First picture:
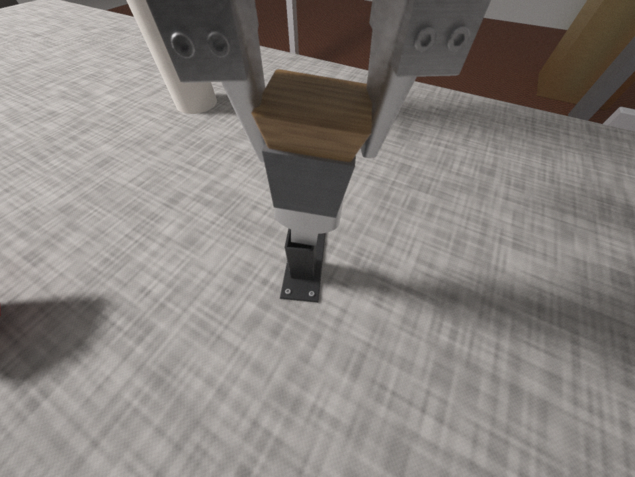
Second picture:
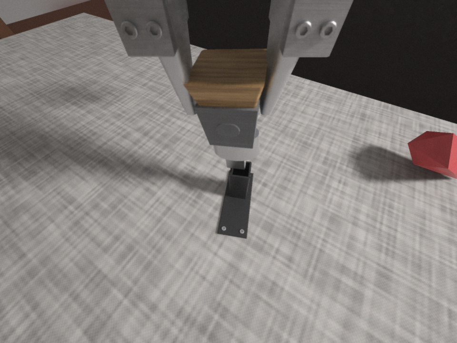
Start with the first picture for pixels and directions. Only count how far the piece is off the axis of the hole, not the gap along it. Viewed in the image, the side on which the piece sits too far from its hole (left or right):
Right
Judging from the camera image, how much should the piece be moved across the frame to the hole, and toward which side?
3.2 mm toward the left
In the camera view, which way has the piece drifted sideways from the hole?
To the right
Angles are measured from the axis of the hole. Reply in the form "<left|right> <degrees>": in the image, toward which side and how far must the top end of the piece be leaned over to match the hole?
left 5
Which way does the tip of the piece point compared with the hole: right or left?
Left
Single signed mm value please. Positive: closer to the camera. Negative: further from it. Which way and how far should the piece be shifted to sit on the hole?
-2.5
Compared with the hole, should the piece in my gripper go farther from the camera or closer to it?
It should go farther from the camera.
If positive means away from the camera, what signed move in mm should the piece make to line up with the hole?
+2.5 mm
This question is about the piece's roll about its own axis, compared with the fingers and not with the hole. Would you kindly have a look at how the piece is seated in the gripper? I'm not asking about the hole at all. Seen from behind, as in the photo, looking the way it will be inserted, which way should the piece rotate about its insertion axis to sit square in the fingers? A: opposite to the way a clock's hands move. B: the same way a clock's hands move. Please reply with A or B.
A
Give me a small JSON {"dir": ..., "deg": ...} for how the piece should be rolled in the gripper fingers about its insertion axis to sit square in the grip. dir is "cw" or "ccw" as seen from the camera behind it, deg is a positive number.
{"dir": "ccw", "deg": 11}
